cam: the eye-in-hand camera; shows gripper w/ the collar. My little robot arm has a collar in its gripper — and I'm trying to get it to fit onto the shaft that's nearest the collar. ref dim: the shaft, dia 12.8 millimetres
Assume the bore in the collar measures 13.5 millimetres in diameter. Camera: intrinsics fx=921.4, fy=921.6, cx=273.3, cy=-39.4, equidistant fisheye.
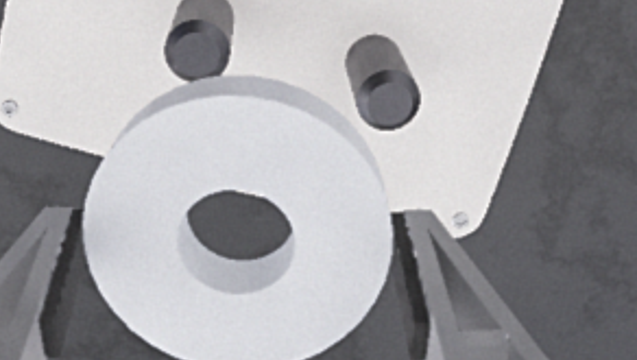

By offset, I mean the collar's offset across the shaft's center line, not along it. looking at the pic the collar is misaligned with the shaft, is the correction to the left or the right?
to the left

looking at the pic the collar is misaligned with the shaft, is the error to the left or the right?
to the right

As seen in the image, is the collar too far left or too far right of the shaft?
Too far right
